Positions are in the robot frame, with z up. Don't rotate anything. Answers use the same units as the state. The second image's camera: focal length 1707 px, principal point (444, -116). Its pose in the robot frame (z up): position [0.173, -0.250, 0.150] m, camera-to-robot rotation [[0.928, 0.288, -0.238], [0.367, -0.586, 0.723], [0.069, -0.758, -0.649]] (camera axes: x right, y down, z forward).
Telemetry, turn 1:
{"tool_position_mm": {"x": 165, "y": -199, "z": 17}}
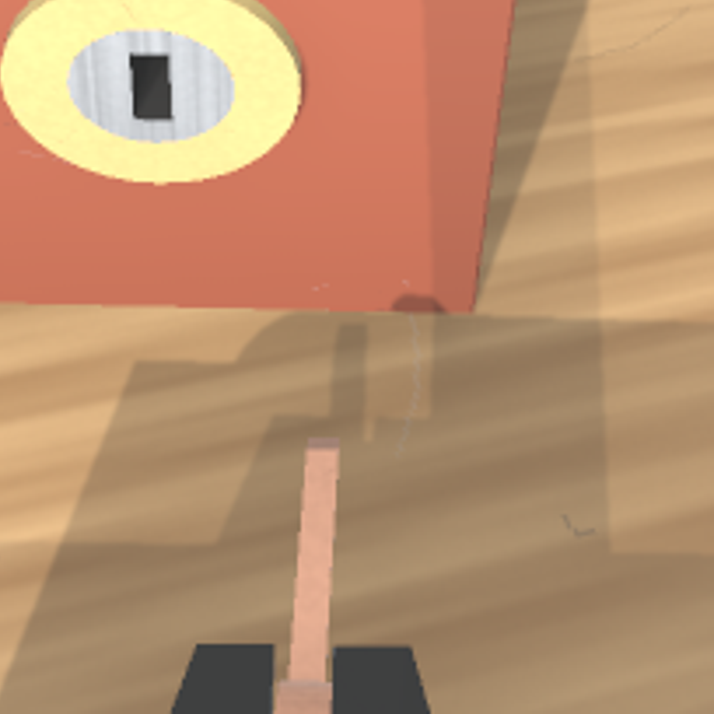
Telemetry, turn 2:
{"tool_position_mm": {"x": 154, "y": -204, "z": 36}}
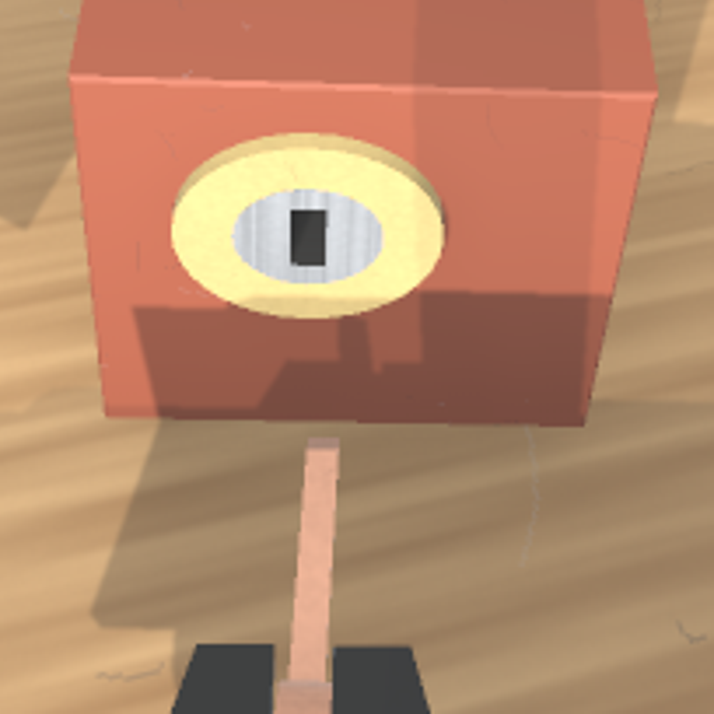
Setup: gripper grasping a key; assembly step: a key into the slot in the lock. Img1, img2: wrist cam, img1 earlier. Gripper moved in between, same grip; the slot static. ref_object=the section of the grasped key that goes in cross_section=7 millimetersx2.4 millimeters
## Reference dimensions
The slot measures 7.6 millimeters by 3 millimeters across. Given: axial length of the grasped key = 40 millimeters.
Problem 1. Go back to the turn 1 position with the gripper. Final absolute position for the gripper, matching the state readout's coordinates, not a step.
{"x": 165, "y": -199, "z": 17}
